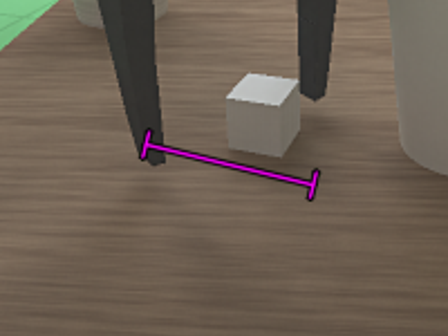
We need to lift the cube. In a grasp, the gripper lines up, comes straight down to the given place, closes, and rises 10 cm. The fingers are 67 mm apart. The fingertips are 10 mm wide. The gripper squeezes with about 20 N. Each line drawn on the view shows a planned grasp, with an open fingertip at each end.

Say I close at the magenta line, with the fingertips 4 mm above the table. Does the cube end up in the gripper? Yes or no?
No
